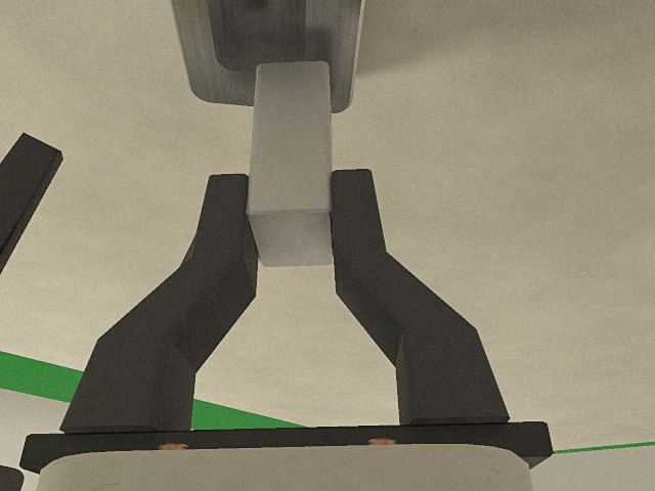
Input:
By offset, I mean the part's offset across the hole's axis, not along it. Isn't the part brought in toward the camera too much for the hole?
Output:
No
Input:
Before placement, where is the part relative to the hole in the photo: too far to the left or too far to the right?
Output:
It's too far to the right.
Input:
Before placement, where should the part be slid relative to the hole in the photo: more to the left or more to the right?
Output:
It should be slid more to the left.
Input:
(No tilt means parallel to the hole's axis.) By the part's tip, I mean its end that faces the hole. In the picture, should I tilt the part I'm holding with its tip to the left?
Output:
No
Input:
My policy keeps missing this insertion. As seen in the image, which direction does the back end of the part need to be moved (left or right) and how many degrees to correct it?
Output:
Left, 5 degrees
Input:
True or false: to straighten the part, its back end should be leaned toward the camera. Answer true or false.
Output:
false
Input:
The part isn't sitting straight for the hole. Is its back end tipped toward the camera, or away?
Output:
Toward
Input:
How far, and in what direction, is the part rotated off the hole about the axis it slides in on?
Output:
5 degrees counterclockwise
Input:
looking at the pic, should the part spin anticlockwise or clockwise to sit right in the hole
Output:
clockwise
